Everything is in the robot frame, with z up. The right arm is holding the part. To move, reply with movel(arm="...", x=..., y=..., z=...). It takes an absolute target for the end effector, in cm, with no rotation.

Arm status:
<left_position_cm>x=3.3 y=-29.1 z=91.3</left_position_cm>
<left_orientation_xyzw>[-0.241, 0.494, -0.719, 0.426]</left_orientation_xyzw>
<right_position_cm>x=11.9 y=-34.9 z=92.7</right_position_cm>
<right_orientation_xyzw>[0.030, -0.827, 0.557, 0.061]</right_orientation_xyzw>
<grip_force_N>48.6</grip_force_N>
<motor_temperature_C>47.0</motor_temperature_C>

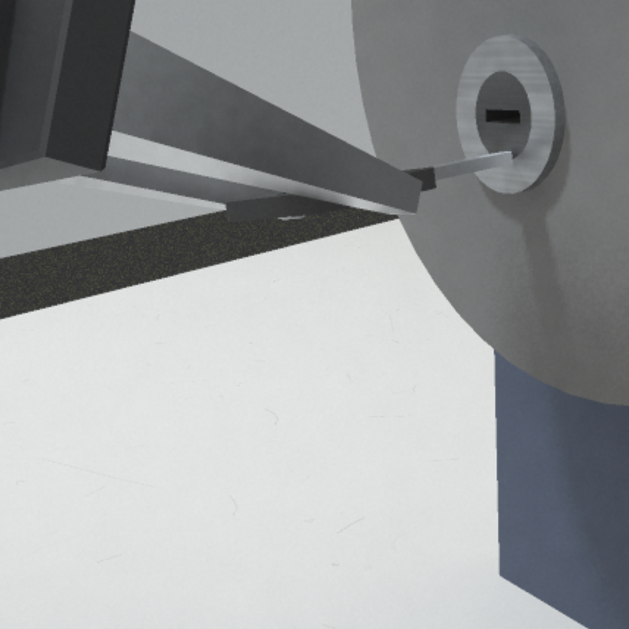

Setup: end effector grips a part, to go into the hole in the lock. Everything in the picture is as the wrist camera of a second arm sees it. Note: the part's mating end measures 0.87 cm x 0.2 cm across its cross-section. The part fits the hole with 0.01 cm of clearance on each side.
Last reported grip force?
48.6 N
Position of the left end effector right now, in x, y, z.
x=3.3 y=-29.1 z=91.3
